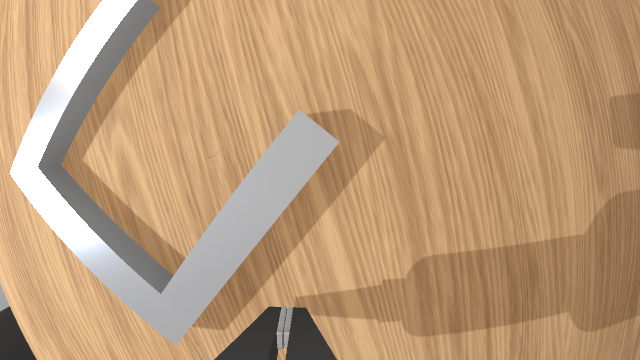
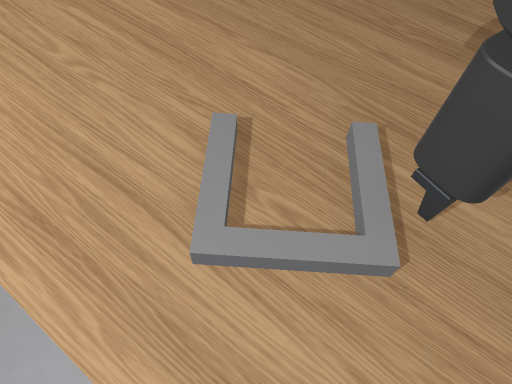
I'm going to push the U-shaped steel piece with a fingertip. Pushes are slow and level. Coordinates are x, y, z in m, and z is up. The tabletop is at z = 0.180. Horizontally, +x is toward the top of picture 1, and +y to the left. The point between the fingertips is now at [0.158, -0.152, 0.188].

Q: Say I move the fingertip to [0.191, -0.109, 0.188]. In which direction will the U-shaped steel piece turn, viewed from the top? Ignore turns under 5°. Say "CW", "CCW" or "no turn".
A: no turn

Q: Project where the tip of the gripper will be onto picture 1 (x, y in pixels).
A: [177, 232]
